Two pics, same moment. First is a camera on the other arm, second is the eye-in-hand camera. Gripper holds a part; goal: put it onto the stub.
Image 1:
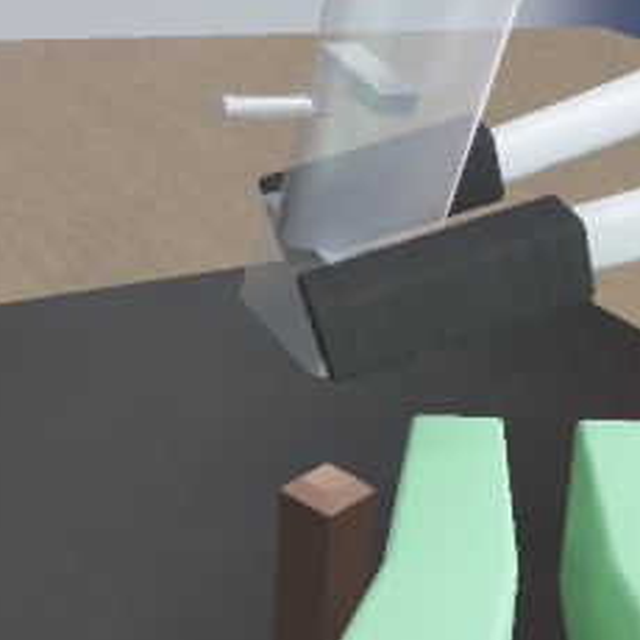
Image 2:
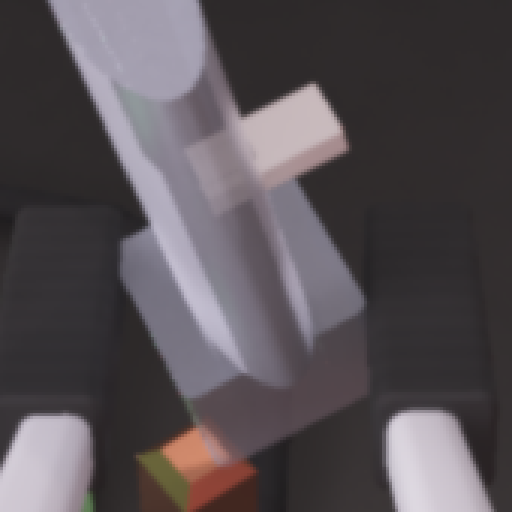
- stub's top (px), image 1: [328, 477]
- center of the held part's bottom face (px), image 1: [333, 325]
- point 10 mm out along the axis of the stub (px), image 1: [333, 402]
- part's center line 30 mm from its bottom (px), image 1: [404, 80]
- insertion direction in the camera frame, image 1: [-0.11, 0.87, 0.48]
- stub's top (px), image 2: [196, 453]
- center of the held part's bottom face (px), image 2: [266, 352]
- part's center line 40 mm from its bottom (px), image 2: [159, 89]
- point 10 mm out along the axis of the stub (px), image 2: [192, 389]
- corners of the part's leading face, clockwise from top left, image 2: [144, 323], [310, 239], [394, 382], [220, 472]
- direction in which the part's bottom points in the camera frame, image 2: [0.18, 0.51, 0.84]
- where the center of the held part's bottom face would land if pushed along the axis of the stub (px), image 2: [267, 461]
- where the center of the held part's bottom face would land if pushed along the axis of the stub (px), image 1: [325, 448]

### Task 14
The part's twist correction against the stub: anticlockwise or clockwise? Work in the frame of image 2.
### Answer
The twist correction is anticlockwise.

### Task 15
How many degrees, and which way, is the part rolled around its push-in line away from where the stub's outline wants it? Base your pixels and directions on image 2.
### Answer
12.3° clockwise.

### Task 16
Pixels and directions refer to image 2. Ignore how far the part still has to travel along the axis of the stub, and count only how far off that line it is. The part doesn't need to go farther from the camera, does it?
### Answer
Yes, it does.

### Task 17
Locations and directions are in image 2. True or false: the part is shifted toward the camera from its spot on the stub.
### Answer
True

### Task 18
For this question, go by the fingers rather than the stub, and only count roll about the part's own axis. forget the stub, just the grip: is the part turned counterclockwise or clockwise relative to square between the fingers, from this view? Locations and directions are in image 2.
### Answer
counterclockwise

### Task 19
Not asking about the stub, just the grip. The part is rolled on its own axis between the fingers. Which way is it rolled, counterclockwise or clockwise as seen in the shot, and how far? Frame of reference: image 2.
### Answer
Counterclockwise, 25.0°

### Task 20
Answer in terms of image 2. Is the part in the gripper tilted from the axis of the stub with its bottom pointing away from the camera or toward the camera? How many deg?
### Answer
away, 8.1°

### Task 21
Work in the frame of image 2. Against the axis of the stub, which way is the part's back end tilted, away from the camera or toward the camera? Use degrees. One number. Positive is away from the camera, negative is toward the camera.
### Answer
-8.1
